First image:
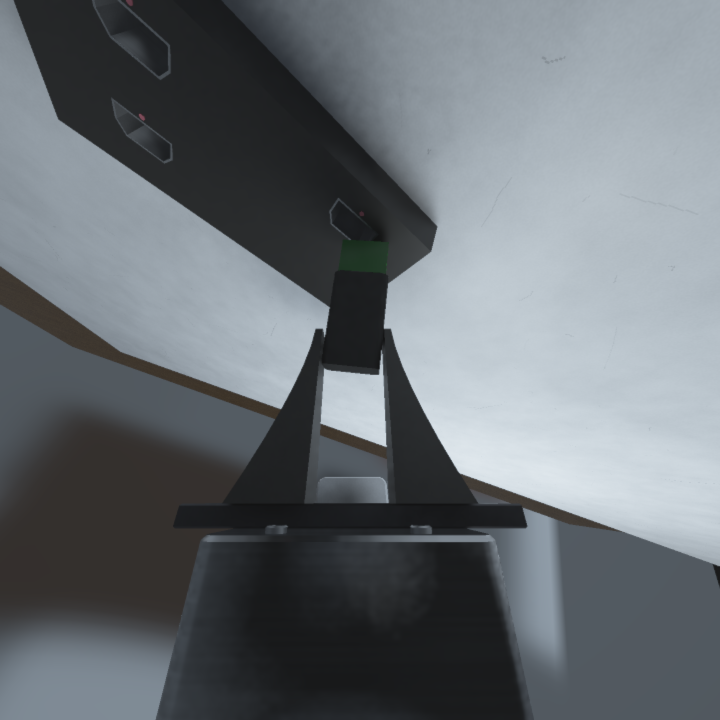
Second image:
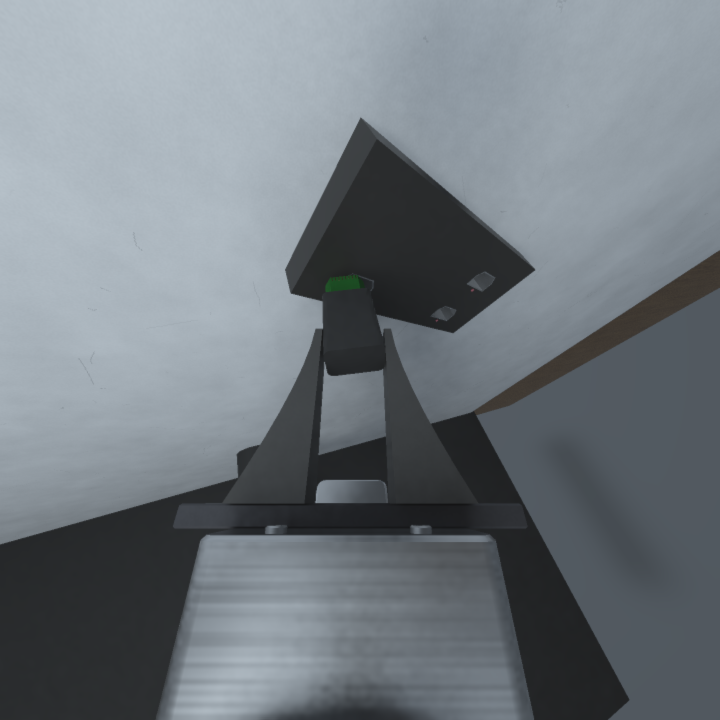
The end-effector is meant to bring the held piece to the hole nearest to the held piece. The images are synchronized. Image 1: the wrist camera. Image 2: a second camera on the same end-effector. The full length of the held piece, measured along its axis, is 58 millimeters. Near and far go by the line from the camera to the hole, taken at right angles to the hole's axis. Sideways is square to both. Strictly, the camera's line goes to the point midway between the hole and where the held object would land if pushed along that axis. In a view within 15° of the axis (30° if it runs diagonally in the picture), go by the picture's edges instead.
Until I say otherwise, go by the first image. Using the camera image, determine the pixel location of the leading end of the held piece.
(366, 248)
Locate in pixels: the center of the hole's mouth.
(351, 226)
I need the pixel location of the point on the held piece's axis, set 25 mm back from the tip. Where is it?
(360, 296)
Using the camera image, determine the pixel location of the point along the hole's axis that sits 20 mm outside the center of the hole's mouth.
(336, 254)
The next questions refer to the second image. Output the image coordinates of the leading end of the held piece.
(344, 285)
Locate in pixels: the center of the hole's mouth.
(357, 285)
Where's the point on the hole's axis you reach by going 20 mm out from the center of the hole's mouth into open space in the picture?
(367, 311)
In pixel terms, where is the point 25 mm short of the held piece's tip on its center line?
(348, 311)
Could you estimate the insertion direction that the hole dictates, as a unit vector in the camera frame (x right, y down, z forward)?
[-0.29, -0.83, 0.47]
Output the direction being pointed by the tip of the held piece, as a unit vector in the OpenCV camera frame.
[-0.11, -0.70, 0.71]
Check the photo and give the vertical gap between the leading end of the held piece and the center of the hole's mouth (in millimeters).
4.3 mm
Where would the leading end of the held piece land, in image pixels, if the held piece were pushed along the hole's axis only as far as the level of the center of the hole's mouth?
(342, 279)
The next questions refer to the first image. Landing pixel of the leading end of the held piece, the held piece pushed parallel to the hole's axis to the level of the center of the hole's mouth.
(368, 242)
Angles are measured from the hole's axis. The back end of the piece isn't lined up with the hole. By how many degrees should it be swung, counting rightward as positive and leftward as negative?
-15°
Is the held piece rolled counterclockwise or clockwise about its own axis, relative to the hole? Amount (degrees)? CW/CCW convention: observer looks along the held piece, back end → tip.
counterclockwise, 36°
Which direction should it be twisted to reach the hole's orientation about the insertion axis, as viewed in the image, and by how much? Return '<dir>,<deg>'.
clockwise,36
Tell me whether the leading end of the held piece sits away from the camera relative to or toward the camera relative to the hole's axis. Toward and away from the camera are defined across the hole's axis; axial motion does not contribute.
away
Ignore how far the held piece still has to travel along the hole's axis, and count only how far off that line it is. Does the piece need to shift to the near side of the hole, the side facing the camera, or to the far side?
near
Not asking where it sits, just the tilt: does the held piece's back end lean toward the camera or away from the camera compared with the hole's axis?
away
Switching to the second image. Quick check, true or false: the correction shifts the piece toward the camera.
False
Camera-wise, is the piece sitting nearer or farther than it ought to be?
nearer
